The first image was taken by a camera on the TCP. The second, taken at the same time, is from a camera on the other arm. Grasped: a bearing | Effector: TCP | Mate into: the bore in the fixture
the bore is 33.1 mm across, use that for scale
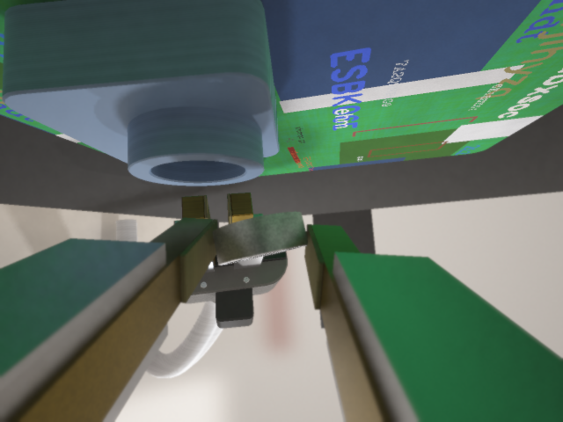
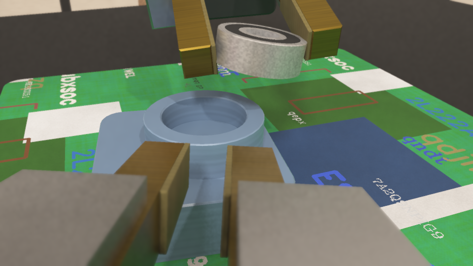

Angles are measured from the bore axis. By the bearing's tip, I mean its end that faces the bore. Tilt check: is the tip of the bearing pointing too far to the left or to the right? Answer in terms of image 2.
left
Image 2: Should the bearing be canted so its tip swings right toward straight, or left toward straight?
Right
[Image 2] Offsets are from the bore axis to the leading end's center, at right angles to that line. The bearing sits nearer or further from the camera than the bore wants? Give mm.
Further, 2 mm.
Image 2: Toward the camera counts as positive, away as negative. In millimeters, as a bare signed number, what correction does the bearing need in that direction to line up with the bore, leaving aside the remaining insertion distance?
2
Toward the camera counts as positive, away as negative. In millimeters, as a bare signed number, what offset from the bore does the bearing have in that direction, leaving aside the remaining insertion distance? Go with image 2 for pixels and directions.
-2
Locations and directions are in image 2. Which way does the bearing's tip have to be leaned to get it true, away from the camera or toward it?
Away
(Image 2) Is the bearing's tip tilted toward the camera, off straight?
Yes.
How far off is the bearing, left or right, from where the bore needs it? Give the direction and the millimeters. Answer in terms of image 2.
20 mm right
